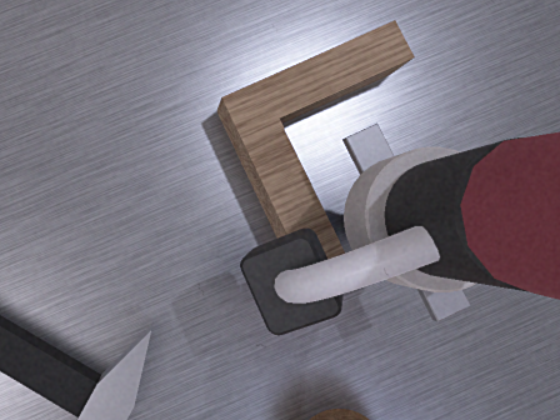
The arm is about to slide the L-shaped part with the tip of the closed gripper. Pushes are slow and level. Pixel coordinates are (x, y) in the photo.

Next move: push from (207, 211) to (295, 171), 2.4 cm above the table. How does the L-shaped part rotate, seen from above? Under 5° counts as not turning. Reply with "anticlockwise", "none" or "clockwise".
anticlockwise
